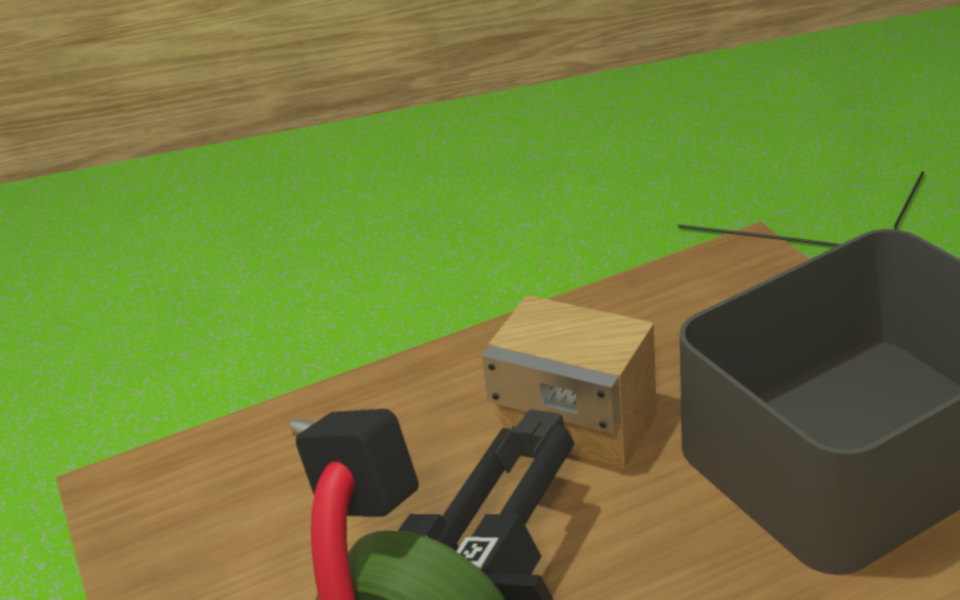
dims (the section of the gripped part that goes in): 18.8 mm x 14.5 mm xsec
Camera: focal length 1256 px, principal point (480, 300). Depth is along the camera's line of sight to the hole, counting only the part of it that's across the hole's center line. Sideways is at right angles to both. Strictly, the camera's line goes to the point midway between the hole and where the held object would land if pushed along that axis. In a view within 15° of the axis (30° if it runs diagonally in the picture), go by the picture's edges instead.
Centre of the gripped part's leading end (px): (548, 422)
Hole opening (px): (558, 398)
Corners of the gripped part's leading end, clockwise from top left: (528, 408), (562, 413), (568, 437), (534, 431)
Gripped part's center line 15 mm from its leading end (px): (534, 441)
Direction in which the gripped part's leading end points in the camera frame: [0.49, -0.54, 0.69]
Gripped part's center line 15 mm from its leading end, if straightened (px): (535, 442)
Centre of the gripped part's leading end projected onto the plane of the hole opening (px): (562, 402)

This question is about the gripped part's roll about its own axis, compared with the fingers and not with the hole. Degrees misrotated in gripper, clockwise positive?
+11°

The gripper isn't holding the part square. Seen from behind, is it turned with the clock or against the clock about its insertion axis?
It's turned with the clock.

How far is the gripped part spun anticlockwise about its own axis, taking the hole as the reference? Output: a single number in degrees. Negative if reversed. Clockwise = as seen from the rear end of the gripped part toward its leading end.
9

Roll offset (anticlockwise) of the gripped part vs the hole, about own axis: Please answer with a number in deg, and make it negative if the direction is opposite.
9

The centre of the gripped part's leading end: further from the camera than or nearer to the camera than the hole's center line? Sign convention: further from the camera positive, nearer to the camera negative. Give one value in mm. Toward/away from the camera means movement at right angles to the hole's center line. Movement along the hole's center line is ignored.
0.6
